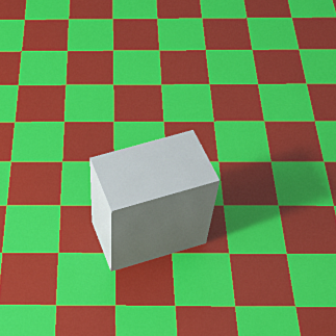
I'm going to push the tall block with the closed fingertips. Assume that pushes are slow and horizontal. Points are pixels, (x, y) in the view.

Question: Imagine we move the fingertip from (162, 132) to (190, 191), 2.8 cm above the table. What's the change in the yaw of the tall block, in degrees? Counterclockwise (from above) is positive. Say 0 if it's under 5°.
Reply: -37
